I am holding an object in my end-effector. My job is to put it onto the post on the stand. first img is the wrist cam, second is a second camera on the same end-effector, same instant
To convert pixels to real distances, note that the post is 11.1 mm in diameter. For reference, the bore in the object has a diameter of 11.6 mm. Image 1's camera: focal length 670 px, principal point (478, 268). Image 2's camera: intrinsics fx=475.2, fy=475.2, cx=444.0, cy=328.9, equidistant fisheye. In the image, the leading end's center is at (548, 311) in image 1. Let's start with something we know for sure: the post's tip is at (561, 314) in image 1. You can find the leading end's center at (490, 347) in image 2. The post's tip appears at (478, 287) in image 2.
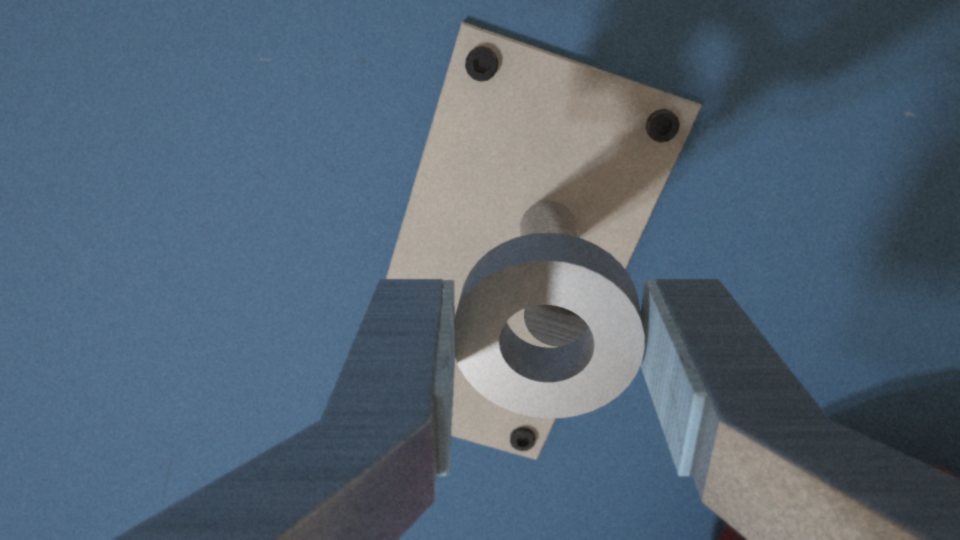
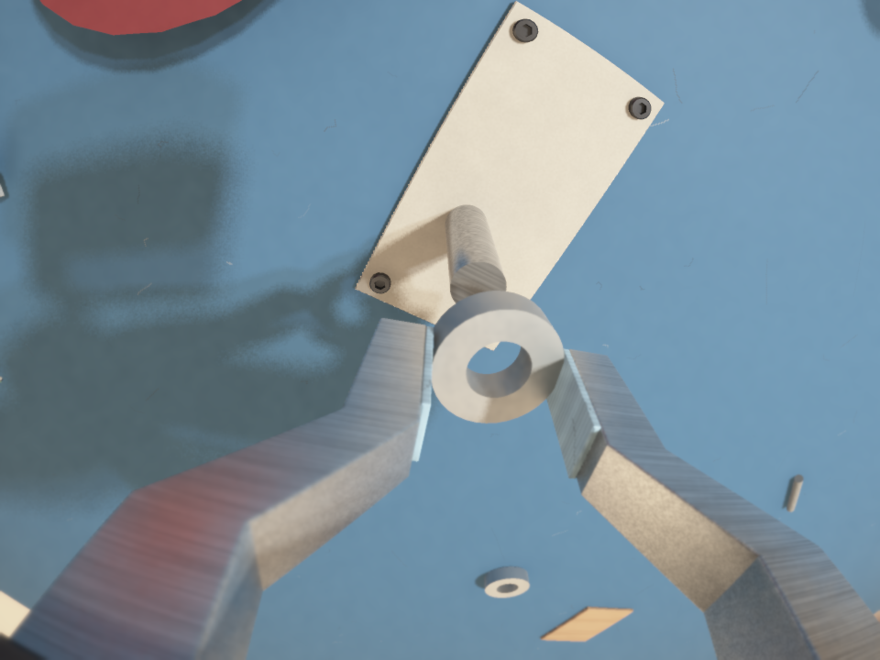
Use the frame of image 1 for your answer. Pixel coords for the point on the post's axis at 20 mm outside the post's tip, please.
(573, 394)
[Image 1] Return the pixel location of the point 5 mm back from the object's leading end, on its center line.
(546, 333)
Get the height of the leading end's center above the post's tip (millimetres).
11 mm
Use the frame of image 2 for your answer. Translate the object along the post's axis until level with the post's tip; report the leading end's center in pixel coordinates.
(484, 317)
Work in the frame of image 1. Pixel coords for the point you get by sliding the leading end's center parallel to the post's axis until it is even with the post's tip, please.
(544, 276)
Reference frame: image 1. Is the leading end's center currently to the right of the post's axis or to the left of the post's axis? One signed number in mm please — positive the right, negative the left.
-2
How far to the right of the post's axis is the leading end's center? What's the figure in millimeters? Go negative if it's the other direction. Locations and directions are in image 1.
-2
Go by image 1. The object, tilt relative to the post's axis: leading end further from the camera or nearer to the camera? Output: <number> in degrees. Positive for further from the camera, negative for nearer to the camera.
-3
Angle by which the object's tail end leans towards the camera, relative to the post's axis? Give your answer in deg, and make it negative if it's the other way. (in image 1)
-3
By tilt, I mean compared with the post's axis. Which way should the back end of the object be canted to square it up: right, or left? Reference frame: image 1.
It should be canted right.
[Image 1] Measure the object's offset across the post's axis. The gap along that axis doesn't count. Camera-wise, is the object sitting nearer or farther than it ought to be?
nearer
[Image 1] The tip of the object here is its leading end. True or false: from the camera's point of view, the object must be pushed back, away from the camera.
True
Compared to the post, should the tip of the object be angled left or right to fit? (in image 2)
Right.
